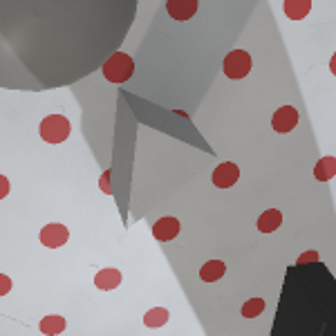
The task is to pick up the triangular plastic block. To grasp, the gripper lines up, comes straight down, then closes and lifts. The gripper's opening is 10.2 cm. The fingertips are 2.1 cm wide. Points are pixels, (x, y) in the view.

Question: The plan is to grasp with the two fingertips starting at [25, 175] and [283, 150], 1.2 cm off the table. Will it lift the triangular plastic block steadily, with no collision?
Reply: Yes.
